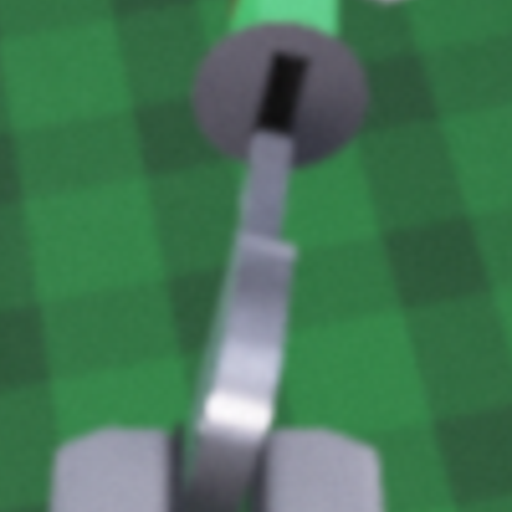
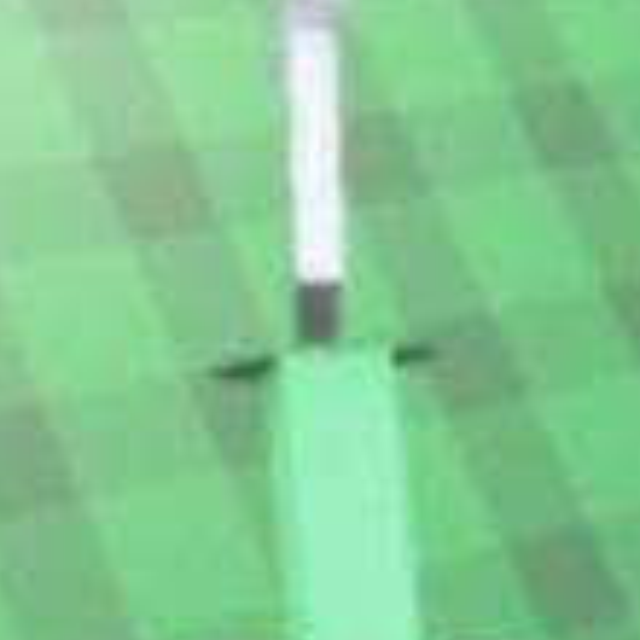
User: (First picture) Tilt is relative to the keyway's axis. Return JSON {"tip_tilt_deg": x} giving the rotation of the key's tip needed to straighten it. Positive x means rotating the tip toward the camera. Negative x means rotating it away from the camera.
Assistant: {"tip_tilt_deg": -4}
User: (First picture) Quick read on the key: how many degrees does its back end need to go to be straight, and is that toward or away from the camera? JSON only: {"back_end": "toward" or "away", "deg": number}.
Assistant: {"back_end": "toward", "deg": 4}
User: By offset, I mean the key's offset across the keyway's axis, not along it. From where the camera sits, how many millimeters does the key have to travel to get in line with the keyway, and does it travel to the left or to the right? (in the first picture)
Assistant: 0.9 mm, to the right
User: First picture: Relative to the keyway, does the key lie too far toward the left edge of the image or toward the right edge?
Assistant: It lies too far toward the left edge.
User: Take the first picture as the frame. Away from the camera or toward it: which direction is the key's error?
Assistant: Away from the camera.
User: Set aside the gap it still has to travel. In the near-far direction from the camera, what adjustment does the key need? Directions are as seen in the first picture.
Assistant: Move it nearer the camera.
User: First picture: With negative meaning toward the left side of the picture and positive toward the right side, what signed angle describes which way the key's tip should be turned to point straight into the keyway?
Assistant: -5°
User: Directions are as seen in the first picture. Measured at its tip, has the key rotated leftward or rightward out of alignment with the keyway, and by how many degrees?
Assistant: Rightward, 5°
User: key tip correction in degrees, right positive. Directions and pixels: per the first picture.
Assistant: -5
